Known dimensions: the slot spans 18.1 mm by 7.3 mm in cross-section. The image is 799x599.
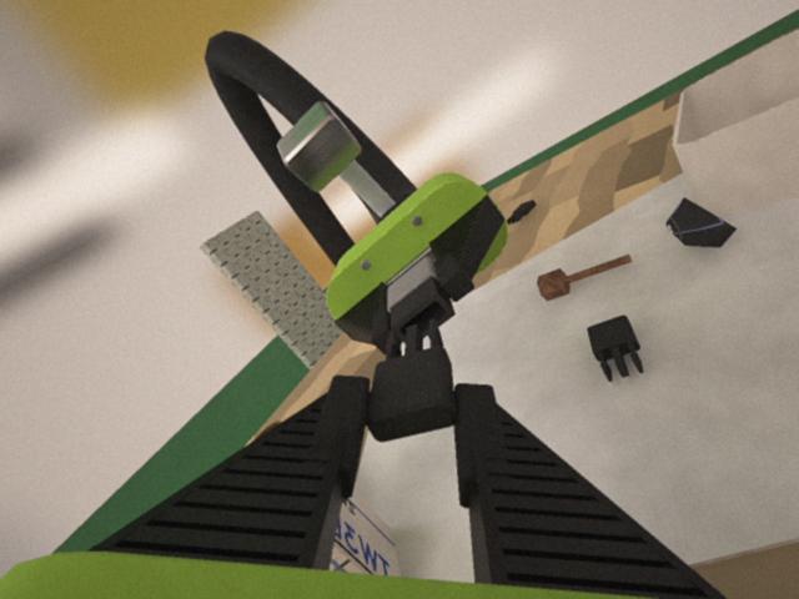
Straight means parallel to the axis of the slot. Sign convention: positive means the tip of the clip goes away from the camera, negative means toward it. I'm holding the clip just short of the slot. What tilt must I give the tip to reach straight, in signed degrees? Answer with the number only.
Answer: 4
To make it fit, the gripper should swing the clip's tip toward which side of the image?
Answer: Left
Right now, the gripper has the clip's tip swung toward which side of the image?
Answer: Right
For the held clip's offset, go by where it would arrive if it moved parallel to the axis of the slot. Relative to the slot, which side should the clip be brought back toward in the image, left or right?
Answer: Right
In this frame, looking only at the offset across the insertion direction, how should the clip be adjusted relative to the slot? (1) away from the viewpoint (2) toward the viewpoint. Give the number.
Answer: 1
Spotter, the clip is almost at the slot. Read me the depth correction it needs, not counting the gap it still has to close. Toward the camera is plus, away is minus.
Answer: -5.0 mm
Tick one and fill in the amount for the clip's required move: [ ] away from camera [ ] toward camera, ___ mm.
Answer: Away from camera, 5.0 mm
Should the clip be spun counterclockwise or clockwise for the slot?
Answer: Counterclockwise
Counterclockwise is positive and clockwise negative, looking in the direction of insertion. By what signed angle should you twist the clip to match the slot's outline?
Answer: +19°
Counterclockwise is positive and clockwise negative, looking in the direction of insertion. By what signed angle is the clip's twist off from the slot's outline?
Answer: -19°
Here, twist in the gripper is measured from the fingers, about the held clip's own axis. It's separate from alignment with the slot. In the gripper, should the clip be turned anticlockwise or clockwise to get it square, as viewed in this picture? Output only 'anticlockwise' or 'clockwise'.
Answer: clockwise
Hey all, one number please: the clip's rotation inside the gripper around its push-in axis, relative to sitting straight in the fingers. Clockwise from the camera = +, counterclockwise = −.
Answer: -23°
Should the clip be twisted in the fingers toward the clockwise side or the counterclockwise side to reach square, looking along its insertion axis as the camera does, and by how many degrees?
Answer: the clockwise side, 23 degrees
